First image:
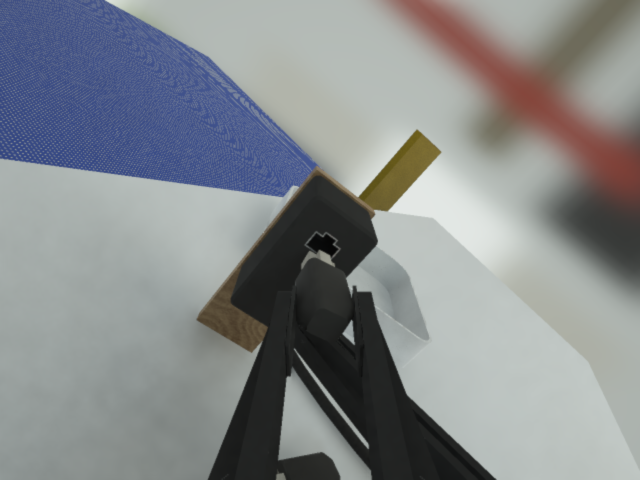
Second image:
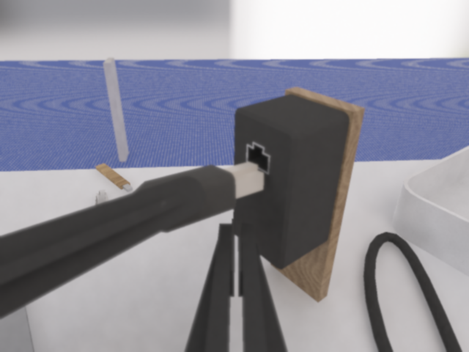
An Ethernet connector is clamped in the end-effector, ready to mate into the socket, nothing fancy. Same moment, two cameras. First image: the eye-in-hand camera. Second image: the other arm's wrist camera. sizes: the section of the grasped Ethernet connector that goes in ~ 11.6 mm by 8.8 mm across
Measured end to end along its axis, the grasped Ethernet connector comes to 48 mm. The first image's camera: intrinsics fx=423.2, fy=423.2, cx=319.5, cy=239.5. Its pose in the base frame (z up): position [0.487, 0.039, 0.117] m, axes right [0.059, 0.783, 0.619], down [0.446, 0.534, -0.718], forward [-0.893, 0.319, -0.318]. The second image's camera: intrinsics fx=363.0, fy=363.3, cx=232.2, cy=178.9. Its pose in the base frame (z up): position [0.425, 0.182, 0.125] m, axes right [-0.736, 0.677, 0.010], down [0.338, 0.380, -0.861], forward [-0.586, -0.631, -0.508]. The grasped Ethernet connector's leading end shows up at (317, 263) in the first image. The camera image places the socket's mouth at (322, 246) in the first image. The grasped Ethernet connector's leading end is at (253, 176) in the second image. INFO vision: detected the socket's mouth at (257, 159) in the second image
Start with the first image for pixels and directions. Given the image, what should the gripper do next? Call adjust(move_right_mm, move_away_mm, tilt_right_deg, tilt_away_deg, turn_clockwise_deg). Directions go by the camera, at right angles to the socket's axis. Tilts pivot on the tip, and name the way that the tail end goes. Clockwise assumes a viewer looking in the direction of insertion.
adjust(2.1, -5.7, -3, 4, 8)
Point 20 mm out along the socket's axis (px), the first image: (323, 270)
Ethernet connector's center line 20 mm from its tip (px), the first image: (321, 285)
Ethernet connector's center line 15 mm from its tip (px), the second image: (222, 186)
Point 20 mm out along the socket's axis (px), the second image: (216, 174)
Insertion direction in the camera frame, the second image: [0.78, -0.31, 0.54]
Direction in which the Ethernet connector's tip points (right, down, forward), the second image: [0.78, -0.23, 0.59]
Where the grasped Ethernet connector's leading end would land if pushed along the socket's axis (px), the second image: (260, 174)
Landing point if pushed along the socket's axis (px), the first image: (317, 259)
